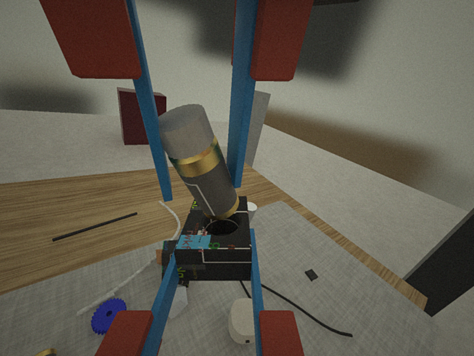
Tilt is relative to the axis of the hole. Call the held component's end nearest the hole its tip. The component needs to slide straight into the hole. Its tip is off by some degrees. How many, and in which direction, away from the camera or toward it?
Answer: 18 degrees, away from the camera.
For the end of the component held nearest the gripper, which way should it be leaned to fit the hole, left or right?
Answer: right
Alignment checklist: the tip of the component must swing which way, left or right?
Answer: left
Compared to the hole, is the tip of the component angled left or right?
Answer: Right.
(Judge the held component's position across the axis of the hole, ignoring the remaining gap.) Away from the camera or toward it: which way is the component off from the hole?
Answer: toward
